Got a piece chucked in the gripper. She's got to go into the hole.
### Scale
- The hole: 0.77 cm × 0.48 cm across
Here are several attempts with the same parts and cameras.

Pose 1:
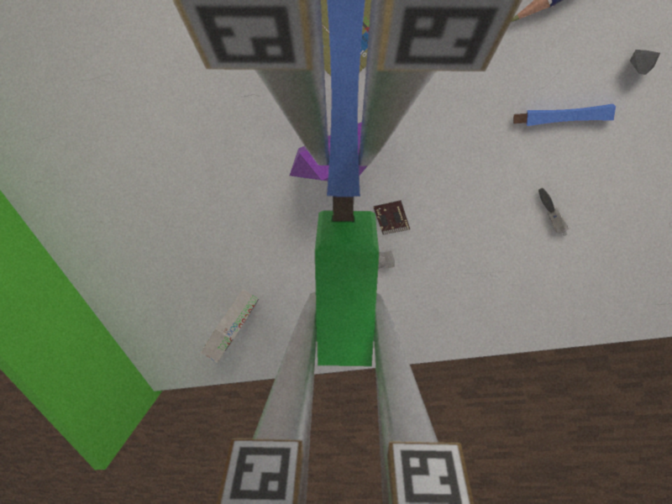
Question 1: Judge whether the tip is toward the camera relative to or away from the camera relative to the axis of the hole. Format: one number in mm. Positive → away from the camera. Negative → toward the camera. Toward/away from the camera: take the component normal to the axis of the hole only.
0
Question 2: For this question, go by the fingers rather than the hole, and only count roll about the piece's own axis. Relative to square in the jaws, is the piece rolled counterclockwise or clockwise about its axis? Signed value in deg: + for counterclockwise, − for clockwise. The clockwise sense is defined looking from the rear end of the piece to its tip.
0
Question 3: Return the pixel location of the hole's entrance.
(343, 218)
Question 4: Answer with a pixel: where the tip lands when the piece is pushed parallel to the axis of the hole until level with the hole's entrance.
(343, 218)
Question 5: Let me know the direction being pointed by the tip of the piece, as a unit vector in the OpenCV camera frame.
[0.00, 0.84, 0.55]
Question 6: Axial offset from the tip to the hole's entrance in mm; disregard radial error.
0 mm

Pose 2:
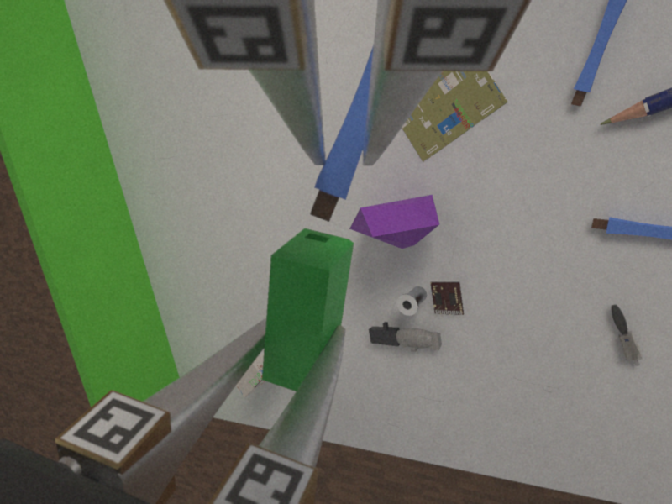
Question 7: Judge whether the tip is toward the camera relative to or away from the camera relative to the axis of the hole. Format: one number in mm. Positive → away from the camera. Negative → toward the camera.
-1
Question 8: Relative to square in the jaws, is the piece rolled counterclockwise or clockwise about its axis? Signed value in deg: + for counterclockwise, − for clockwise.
-3
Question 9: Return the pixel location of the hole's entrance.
(317, 237)
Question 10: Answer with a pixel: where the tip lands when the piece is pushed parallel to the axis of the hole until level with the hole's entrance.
(317, 239)
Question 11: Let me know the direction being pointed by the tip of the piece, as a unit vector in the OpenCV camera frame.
[-0.36, 0.81, 0.46]
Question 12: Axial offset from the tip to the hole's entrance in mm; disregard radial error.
8 mm

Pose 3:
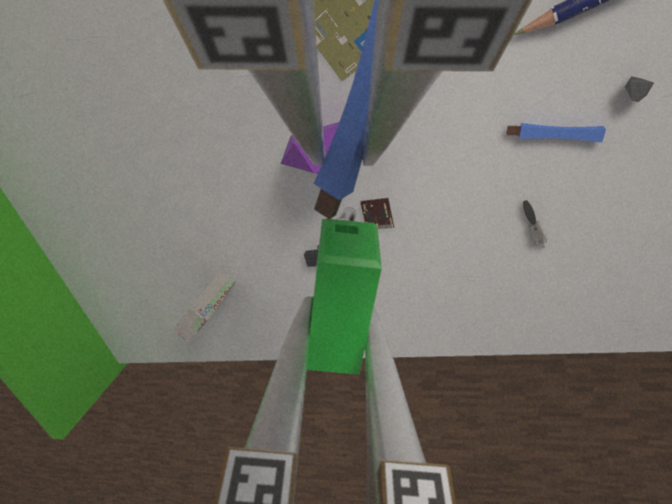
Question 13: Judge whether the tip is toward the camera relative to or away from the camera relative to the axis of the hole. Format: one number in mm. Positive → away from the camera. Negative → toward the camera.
3
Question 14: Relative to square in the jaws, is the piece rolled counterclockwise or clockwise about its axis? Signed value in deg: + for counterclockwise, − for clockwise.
-32
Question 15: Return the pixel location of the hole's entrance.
(346, 229)
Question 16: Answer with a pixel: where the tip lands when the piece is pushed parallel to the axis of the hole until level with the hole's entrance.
(323, 221)
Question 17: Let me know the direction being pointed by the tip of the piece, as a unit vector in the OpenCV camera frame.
[-0.29, 0.74, 0.61]
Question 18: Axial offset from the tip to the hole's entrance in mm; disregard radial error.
3 mm

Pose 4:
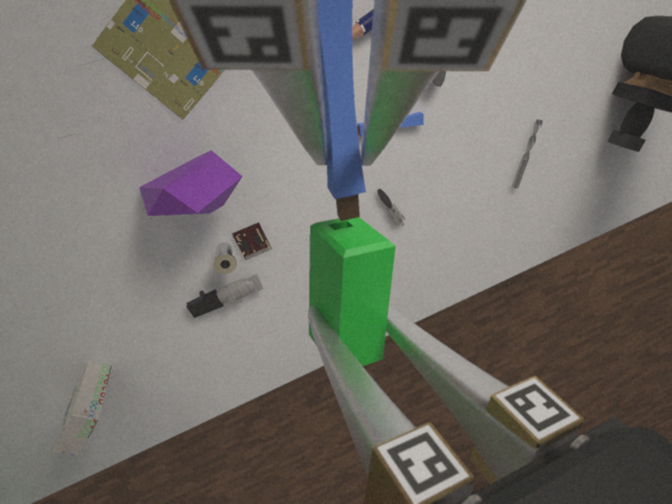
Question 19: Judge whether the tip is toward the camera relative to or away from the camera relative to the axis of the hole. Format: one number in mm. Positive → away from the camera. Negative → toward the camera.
-4
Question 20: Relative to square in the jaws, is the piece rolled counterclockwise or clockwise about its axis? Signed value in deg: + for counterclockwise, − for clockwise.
17
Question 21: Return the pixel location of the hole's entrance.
(341, 225)
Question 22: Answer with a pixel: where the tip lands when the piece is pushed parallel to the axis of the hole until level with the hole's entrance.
(347, 230)
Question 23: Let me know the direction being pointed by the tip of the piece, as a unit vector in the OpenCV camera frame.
[0.09, 0.81, 0.58]
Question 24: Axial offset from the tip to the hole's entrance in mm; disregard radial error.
5 mm

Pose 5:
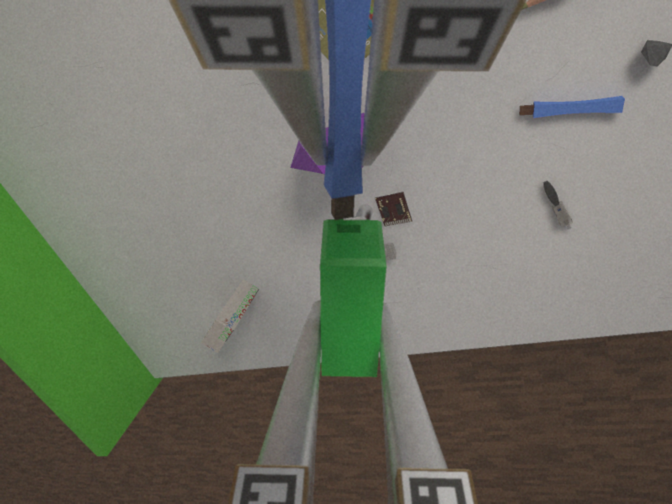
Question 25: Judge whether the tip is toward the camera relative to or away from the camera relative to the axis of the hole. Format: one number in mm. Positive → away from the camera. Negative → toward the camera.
7
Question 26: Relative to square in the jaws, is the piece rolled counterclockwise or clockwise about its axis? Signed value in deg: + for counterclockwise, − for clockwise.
19
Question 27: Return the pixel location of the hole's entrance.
(348, 228)
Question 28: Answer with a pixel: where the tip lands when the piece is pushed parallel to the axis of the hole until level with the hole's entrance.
(342, 216)
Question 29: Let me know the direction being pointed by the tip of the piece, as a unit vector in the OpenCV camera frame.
[-0.01, 0.79, 0.61]
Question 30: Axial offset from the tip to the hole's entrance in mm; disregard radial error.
0 mm

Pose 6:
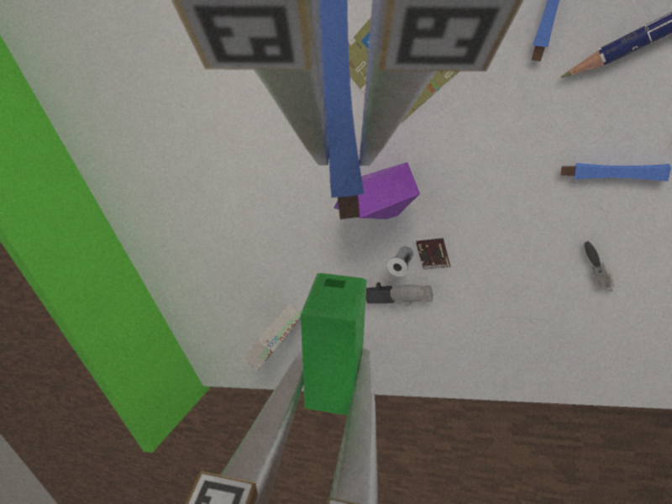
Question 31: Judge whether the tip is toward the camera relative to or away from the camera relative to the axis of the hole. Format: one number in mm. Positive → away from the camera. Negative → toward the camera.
-2
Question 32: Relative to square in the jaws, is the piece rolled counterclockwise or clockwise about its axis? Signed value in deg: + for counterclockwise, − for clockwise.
5
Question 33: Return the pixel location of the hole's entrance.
(334, 283)
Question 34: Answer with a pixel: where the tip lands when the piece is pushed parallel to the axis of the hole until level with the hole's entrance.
(347, 286)
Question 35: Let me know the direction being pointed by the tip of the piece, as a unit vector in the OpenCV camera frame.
[0.10, 0.78, 0.62]
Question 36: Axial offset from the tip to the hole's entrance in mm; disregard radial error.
29 mm

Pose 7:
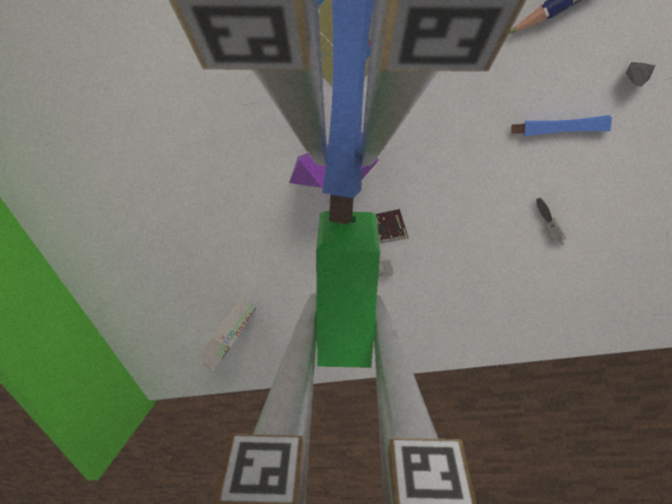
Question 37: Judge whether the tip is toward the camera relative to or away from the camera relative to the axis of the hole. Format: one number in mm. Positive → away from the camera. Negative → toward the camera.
-3
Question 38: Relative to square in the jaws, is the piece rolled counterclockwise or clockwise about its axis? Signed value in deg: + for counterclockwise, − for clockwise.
-18
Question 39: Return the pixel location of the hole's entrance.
(344, 218)
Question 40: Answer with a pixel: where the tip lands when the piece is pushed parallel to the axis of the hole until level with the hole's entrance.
(340, 223)
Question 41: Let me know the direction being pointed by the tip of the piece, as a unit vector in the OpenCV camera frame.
[-0.05, 0.89, 0.44]
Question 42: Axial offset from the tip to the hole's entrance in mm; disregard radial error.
1 mm

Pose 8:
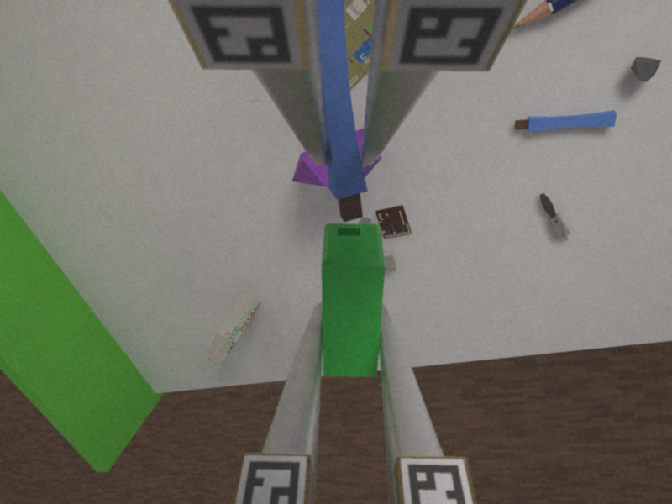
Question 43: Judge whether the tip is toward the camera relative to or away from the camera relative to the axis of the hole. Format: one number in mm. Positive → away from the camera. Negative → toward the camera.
1
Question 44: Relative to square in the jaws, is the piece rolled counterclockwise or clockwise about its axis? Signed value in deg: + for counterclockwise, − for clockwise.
17
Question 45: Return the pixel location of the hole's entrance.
(348, 231)
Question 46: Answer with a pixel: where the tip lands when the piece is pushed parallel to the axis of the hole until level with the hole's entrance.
(351, 230)
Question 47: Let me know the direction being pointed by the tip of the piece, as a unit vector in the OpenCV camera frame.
[0.14, 0.82, 0.56]
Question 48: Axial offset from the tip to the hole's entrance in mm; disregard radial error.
5 mm
